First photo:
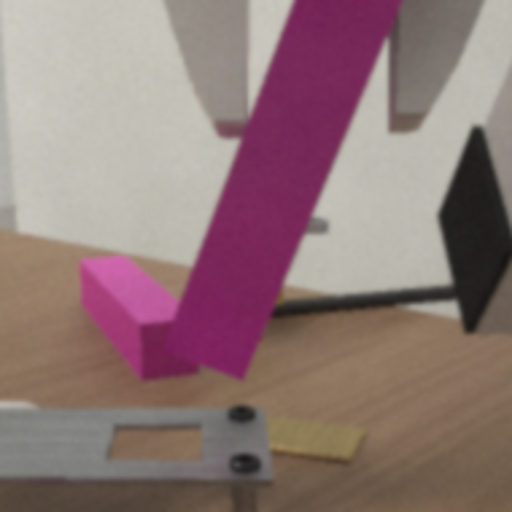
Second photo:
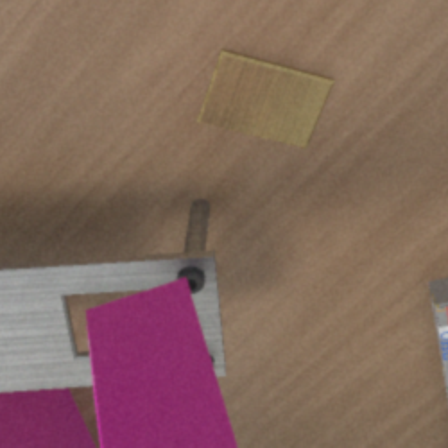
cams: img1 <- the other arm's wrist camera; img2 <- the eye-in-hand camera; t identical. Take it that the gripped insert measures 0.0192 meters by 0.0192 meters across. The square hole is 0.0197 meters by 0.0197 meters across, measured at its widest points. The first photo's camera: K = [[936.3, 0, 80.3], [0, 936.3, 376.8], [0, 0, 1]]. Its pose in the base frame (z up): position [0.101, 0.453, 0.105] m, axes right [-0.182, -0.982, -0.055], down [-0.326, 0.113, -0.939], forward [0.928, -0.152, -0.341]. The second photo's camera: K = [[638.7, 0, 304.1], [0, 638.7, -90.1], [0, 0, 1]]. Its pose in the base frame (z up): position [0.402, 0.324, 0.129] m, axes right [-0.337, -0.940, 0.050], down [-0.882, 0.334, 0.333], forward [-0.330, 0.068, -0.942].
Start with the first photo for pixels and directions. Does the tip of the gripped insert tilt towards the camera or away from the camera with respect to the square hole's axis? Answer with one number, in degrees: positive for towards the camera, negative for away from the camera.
-1
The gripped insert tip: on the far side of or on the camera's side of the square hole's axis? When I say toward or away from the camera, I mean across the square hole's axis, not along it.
Far side
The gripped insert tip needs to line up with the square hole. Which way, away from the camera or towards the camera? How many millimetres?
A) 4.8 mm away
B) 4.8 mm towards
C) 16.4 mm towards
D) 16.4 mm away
C
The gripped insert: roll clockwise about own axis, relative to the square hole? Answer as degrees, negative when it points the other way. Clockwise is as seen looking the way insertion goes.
+4
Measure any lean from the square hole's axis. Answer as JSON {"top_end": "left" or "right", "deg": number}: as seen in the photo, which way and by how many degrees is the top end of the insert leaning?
{"top_end": "right", "deg": 21}
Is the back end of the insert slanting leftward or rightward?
It slants rightward.
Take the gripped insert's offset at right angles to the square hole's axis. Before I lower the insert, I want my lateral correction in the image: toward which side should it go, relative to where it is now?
The left.
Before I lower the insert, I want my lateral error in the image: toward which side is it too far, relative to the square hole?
The right.
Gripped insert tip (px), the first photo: (205, 352)
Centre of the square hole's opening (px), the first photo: (156, 440)
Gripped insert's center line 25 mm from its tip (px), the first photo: (245, 252)
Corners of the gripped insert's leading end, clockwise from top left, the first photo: (170, 326), (246, 354), (243, 381), (161, 350)
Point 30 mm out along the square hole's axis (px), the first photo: (152, 309)
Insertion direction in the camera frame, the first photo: [0.05, 0.94, 0.34]
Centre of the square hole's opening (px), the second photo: (113, 325)
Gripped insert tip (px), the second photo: (139, 329)
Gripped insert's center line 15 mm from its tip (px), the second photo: (154, 402)
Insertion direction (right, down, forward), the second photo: [-0.05, -0.33, 0.94]
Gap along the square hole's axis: 14.5 mm
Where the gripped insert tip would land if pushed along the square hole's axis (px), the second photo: (152, 267)
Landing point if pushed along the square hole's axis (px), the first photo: (205, 411)
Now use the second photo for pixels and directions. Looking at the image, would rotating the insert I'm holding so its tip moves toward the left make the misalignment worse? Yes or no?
Yes
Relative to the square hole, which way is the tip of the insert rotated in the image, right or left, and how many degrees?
Left, 20 degrees
